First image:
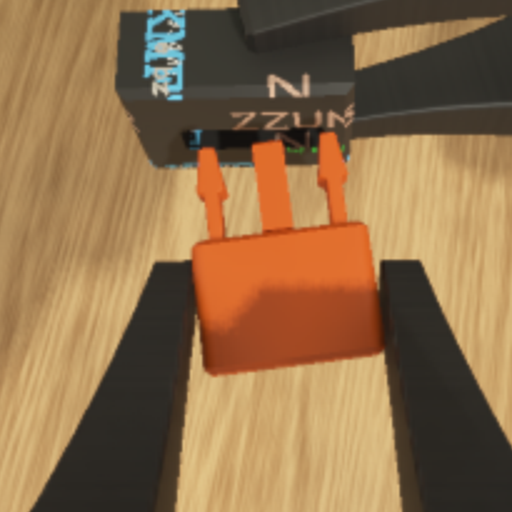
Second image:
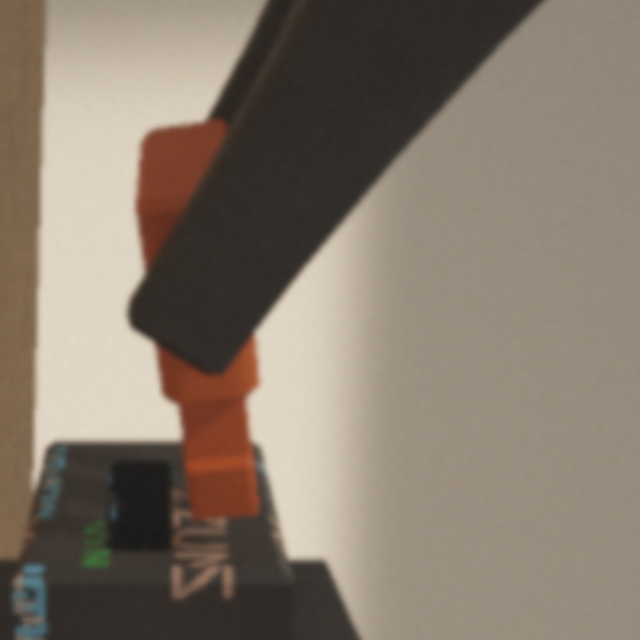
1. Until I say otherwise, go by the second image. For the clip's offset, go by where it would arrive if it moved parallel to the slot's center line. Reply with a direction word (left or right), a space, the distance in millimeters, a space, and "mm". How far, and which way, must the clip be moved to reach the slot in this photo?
left 10 mm
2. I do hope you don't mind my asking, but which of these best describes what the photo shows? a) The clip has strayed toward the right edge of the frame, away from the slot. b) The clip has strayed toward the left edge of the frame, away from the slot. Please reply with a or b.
a
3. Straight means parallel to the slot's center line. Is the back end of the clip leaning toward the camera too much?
Yes
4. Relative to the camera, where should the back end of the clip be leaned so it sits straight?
Away from the camera
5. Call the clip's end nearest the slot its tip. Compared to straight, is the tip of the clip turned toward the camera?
No
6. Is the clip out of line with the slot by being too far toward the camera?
Yes
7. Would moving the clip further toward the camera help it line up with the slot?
No
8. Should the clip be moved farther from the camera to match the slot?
Yes
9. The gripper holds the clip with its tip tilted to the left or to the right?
The tip is tilted to the right.
